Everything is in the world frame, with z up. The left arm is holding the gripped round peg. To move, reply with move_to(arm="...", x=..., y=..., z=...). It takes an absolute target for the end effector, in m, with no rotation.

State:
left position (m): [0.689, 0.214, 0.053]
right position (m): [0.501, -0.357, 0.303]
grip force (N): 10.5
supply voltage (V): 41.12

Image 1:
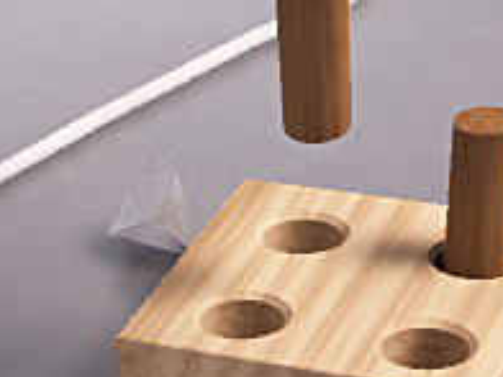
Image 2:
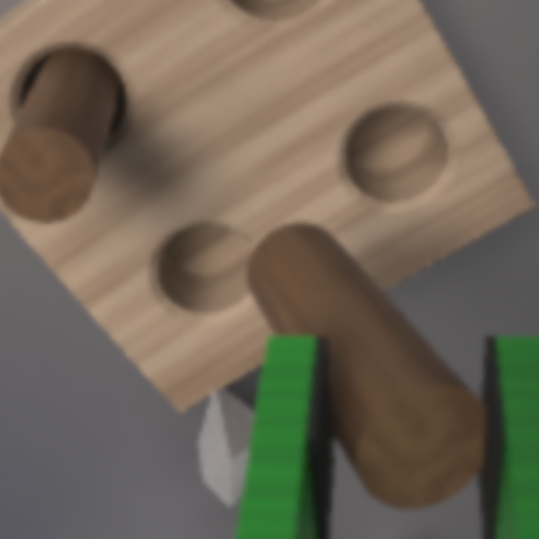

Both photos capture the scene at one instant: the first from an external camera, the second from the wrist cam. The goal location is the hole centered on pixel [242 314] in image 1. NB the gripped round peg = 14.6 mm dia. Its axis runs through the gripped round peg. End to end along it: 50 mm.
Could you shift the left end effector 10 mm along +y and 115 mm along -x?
move_to(arm="left", x=0.574, y=0.224, z=0.053)
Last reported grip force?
10.5 N
